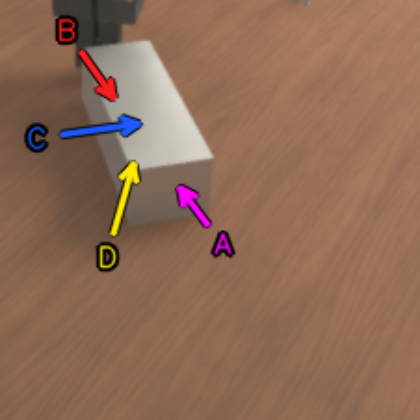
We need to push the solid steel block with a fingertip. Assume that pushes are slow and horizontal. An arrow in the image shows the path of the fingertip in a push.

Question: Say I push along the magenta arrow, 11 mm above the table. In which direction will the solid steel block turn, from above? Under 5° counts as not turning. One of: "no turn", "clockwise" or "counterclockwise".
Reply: no turn
